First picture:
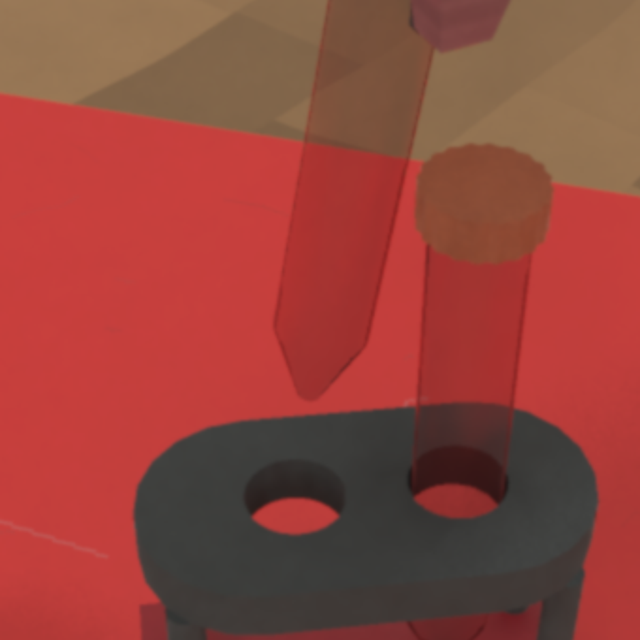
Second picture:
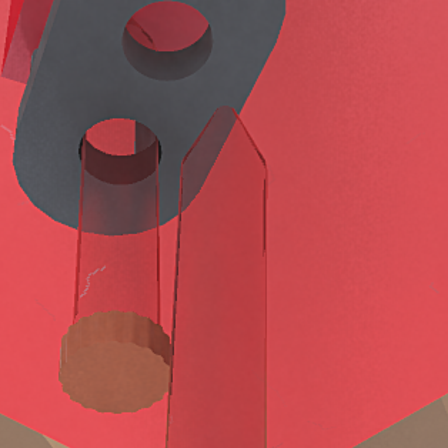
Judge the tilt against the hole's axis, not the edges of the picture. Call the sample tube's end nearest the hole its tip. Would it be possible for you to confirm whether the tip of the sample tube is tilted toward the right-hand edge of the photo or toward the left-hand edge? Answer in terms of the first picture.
It is tilted toward the left-hand edge.

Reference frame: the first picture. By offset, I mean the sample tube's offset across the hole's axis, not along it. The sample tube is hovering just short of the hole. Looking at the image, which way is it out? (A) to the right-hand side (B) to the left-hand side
A

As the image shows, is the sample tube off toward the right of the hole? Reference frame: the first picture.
Yes

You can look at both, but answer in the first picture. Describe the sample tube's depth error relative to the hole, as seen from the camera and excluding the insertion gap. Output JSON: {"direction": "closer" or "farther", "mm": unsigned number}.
{"direction": "farther", "mm": 10.3}

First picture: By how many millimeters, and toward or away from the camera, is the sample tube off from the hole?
10.3 mm away from the camera.

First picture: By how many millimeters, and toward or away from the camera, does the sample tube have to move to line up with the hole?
10.3 mm toward the camera.
